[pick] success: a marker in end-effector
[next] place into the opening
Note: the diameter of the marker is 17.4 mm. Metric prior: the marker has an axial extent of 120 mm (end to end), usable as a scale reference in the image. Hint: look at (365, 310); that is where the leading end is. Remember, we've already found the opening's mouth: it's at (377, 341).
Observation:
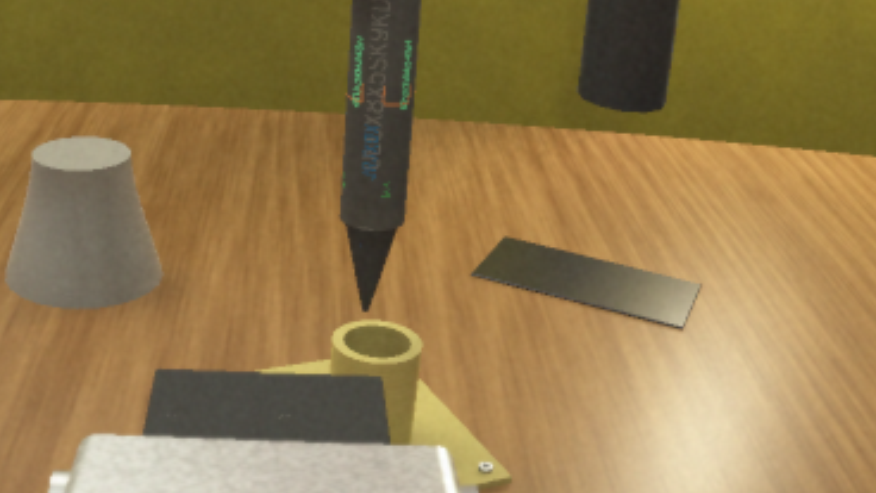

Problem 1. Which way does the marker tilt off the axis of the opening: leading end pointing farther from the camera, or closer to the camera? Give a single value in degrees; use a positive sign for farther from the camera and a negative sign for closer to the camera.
-1
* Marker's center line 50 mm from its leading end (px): (377, 136)
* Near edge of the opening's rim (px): (375, 357)
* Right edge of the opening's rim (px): (411, 344)
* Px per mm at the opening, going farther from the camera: 1.7
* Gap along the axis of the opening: 6.9 mm
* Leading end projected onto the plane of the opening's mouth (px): (363, 332)
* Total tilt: 1°
